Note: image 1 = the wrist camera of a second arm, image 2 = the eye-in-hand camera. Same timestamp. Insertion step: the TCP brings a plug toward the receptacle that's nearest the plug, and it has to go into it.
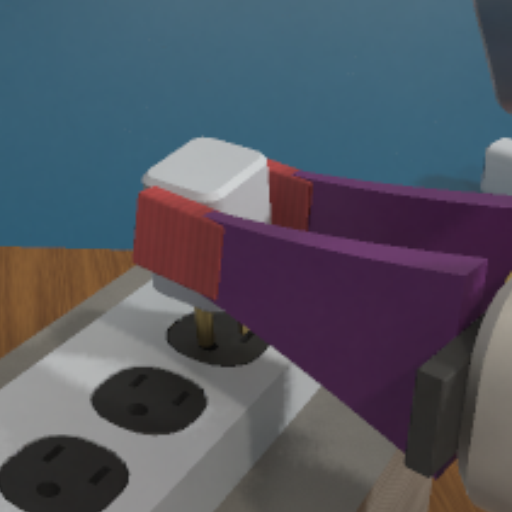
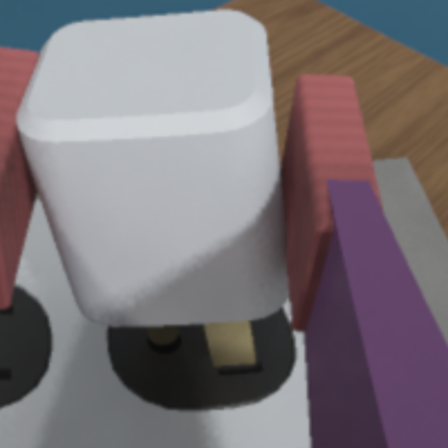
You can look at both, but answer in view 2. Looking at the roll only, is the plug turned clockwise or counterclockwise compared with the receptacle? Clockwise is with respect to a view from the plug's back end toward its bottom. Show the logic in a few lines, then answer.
Across its bottom, its midline runs from [149, 335] to [253, 329]
Matched to the receptacle, that would run from [149, 340] to [253, 324]
So it's rolled about 8° clockwise
Answer: clockwise
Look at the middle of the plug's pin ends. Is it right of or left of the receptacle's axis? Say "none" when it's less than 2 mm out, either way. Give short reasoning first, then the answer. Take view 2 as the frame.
Bottom at [201, 333], receptacle at [201, 338]
Gap along the axis ≈ 1.7 mm
Pushed straight in, it lands at [200, 338]
Its miss has a component of 0.9 px left
Scale that way ≈ 6.39 px/mm
Offset = 0.9 / 6.39 = 0.1 mm
Answer: none
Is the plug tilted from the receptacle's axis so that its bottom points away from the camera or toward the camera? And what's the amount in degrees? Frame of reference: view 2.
3° toward
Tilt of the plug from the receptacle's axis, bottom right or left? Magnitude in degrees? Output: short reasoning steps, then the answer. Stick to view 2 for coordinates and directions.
Bottom at [201, 333]
50 mm back along its center line: [148, 80]
If it were straight, that would be at [230, 95]
The difference has a component of 85.1 px left
At about 8.43 px/mm, that's 85.1 / 8.43 = 10.1 mm
Its back end leans asin(10.1 / 50) = 12° that way, so its bottom points right
Answer: 12° right
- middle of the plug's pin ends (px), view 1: [218, 331]
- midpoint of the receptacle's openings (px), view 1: [218, 336]
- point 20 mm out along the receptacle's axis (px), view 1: [225, 271]
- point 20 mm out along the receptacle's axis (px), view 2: [211, 264]
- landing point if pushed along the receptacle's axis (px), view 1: [218, 337]
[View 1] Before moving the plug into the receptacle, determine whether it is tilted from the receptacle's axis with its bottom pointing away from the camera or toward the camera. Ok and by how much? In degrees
8° away
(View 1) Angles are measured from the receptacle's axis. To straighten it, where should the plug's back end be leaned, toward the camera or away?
It should be leaned away from the camera.
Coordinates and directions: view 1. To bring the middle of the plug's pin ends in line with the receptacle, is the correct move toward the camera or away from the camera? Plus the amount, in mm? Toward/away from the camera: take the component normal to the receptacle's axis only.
0.1 mm away
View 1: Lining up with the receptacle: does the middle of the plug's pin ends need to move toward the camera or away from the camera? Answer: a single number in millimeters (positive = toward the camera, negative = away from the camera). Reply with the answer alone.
-0.1
